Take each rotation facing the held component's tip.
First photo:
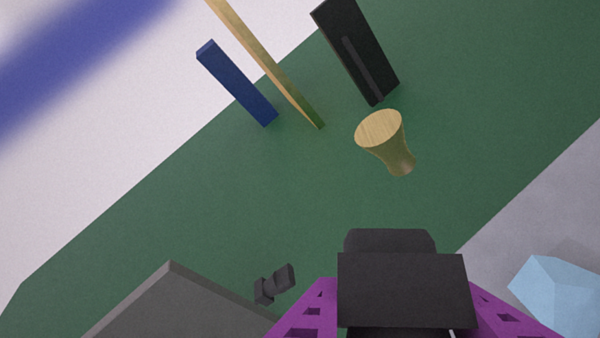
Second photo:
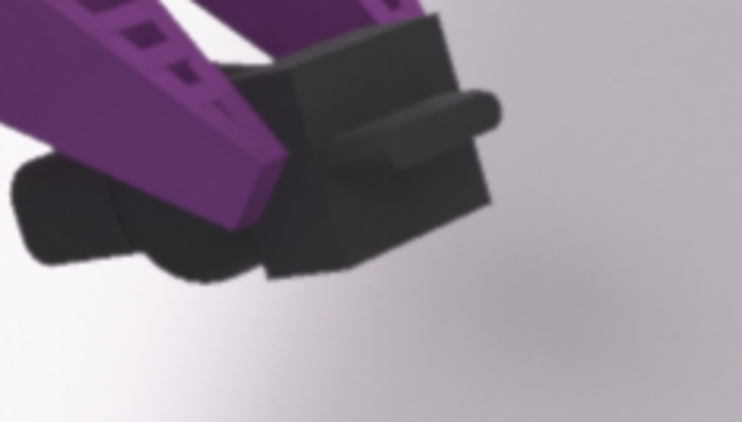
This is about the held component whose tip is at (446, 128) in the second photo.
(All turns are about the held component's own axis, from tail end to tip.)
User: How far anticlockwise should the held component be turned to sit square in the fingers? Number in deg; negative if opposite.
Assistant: 0.0
